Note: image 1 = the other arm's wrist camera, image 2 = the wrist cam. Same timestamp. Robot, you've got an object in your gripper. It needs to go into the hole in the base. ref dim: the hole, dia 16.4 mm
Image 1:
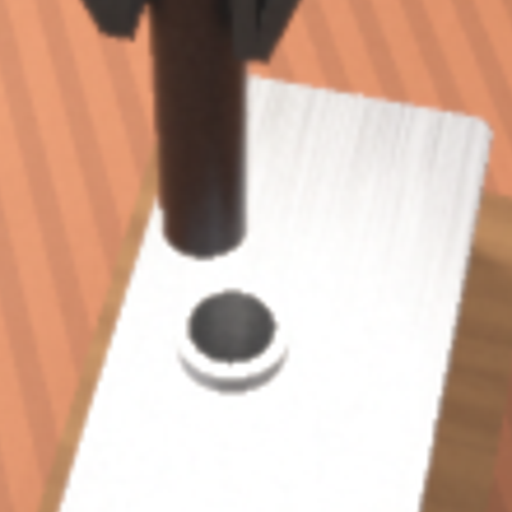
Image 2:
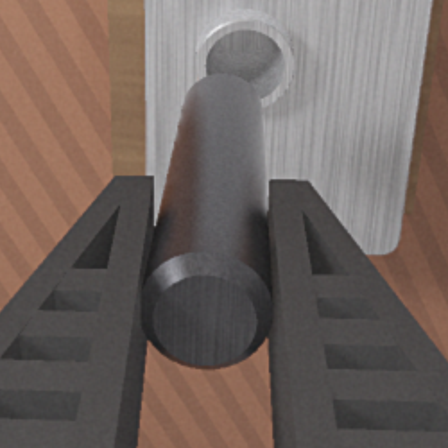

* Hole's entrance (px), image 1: x=231, y=327
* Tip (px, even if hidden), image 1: x=205, y=235
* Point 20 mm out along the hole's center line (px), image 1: x=231, y=260
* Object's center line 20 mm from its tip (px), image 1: x=202, y=145
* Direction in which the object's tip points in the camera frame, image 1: [-0.04, 0.59, 0.81]
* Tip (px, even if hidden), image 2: x=222, y=108
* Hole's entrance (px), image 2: x=245, y=66
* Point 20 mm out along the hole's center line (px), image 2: x=247, y=109
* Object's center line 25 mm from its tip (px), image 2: x=218, y=161
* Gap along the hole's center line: 23.3 mm
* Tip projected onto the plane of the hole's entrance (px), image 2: x=222, y=58
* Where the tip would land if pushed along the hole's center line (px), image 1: x=207, y=314

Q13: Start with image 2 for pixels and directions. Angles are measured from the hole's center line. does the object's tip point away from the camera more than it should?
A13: yes

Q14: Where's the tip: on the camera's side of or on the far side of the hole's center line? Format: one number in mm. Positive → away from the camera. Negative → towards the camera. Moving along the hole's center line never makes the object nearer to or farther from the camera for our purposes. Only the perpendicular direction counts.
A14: -1.9

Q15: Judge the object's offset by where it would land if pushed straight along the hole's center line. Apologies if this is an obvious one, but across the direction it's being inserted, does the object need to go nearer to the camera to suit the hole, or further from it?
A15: further

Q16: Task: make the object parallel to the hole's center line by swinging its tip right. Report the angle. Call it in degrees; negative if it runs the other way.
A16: -1
